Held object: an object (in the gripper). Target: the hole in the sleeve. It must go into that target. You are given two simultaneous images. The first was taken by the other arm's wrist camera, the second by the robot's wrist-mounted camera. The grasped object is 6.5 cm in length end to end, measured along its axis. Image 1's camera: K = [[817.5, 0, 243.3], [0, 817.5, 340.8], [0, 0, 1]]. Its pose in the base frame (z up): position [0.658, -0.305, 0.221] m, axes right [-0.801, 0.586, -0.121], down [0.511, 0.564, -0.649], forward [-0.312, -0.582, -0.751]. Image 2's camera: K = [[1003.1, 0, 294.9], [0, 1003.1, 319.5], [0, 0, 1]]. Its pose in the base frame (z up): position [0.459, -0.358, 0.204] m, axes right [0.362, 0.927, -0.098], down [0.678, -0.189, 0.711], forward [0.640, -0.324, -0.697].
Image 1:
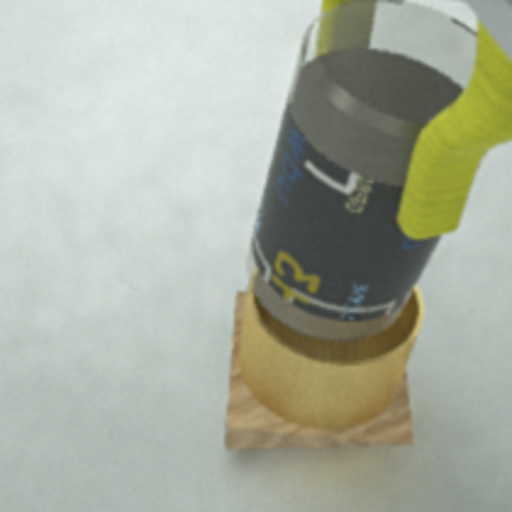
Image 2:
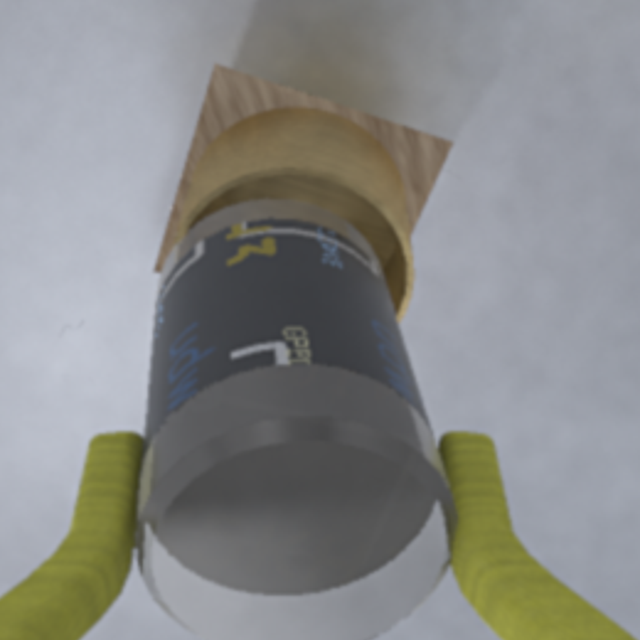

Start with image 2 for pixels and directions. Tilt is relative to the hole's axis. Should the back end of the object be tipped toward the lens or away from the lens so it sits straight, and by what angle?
Away from the lens, 3°
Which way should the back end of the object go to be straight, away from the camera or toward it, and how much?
Away from the camera, 3 degrees.
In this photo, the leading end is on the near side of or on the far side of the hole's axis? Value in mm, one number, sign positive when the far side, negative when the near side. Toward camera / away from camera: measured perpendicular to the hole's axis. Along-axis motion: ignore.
2
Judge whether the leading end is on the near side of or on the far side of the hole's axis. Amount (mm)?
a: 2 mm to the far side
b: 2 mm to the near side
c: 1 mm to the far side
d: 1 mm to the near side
a
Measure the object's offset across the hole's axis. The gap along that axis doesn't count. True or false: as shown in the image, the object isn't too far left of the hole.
False
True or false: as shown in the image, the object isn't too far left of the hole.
False
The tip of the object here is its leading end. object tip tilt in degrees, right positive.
-6
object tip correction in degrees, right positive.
6
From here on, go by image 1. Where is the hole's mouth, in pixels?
(336,296)
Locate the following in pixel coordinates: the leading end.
(325,278)
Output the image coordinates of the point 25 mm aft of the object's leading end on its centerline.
(352,208)
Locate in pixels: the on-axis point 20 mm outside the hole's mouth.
(350,236)
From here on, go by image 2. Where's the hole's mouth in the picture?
(291,279)
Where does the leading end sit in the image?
(271,298)
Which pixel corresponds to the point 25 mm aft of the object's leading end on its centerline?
(279,376)
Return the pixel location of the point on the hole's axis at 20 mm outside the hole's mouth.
(287,343)
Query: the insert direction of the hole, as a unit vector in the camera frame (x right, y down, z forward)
[0.03, -0.56, 0.83]
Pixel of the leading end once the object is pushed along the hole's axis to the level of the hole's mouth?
(272,288)
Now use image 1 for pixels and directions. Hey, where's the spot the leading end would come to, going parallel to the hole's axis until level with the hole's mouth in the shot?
(323,287)
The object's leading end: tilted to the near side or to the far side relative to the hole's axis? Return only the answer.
Far side
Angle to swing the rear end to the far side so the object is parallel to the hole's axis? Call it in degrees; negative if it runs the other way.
4
